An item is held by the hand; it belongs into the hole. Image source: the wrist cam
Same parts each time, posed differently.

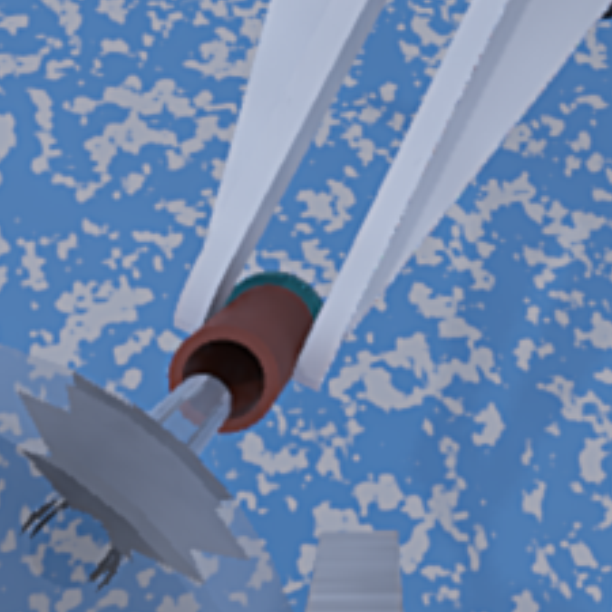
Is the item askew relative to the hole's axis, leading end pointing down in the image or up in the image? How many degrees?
0 degrees
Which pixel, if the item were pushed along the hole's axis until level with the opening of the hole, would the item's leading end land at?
(223, 379)
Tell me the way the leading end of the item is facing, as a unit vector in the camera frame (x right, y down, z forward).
[-0.02, -0.12, 0.99]

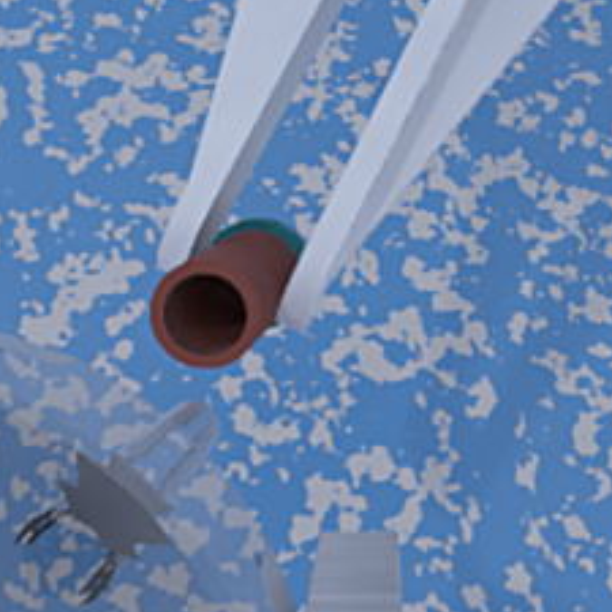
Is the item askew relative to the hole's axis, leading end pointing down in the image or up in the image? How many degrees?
3 degrees down
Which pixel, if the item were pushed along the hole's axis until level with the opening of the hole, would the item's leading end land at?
(213, 403)
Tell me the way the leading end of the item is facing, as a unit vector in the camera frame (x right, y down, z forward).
[-0.04, -0.07, 1.00]

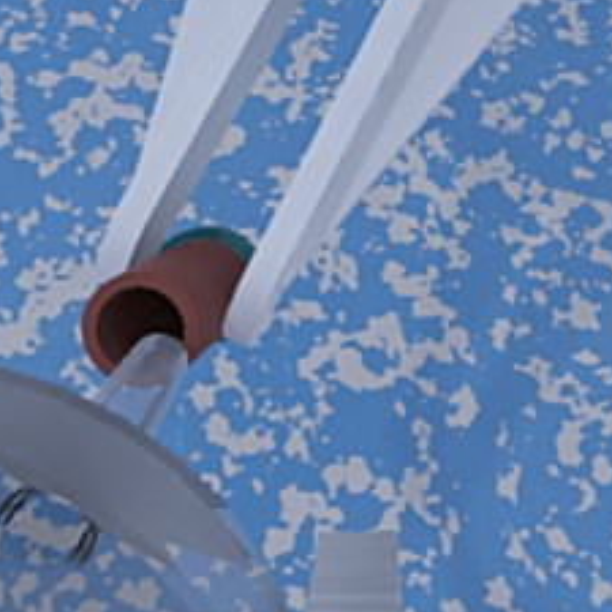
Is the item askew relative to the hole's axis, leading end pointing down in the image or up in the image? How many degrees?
4 degrees up
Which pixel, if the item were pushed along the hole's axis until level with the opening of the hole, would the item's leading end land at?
(165, 356)
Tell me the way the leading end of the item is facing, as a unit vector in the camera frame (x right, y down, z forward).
[-0.08, -0.19, 0.98]

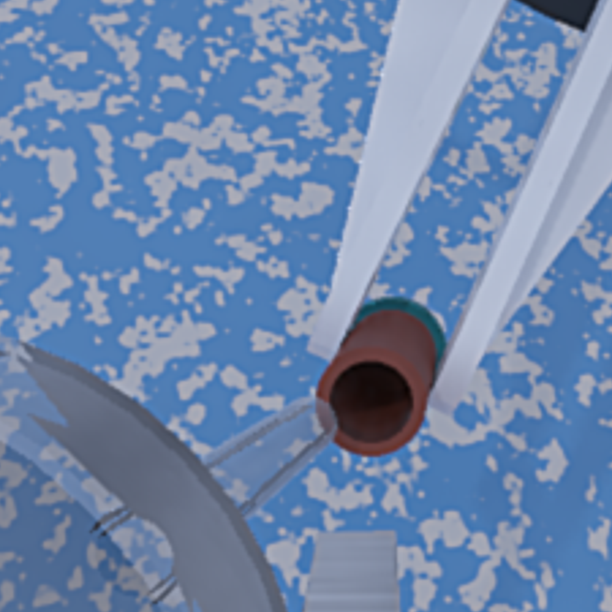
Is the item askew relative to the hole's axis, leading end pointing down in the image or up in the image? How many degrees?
0 degrees
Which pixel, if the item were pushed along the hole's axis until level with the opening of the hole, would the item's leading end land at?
(321, 405)
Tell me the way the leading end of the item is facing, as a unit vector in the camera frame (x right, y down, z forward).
[0.14, -0.08, 0.99]

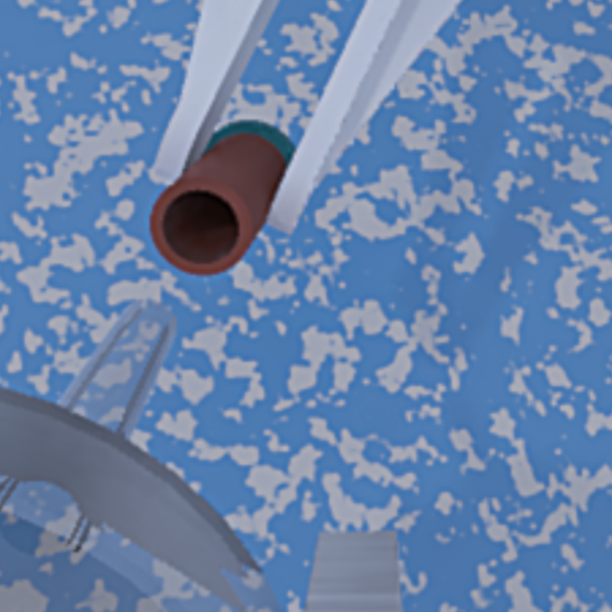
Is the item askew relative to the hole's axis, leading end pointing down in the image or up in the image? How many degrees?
0 degrees
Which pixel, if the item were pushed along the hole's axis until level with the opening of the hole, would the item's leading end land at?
(202, 256)
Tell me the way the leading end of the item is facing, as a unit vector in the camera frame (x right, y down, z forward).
[-0.09, -0.26, 0.96]

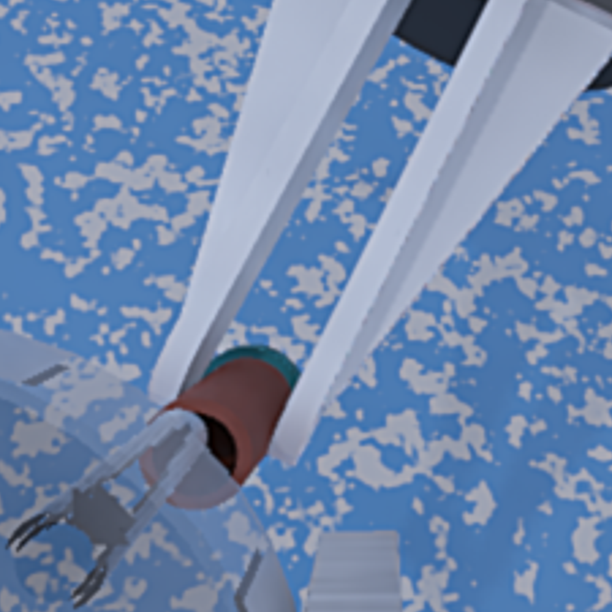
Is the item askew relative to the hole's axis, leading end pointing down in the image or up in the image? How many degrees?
0 degrees
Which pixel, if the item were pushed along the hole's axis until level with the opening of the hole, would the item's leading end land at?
(193, 424)
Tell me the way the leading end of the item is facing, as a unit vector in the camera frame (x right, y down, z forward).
[-0.06, -0.06, 1.00]
